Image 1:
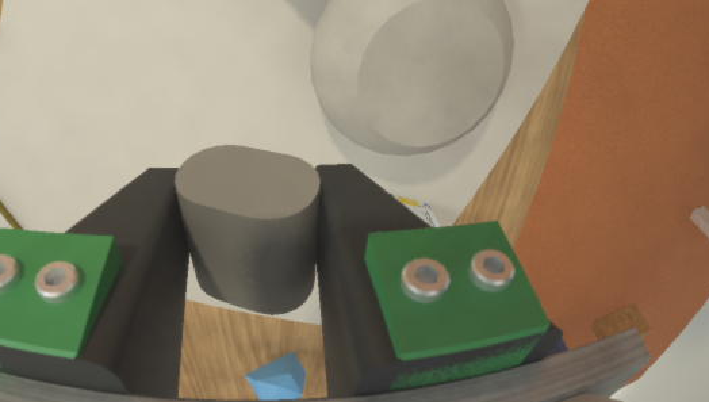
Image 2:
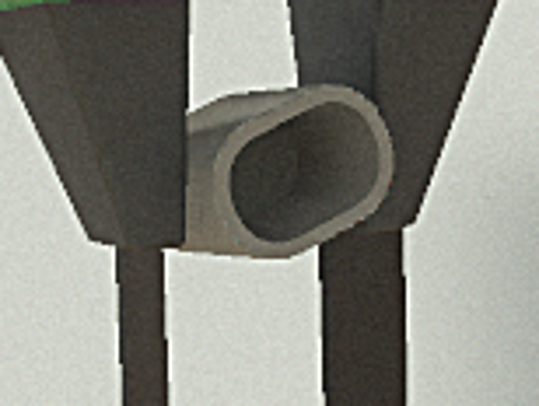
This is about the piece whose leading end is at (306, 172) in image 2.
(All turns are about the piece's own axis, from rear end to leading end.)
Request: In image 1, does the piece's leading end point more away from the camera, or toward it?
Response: Away
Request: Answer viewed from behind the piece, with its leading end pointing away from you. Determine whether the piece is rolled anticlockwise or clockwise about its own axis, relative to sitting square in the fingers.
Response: Clockwise
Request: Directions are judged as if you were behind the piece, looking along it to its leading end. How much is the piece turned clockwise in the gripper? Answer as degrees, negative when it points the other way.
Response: 22
